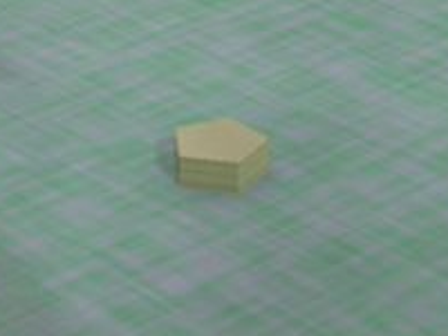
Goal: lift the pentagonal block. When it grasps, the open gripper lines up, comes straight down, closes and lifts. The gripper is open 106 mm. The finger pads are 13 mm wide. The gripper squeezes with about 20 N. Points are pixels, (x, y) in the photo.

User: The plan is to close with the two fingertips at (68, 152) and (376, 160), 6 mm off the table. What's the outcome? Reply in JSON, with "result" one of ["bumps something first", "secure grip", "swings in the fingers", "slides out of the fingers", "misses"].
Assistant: {"result": "secure grip"}
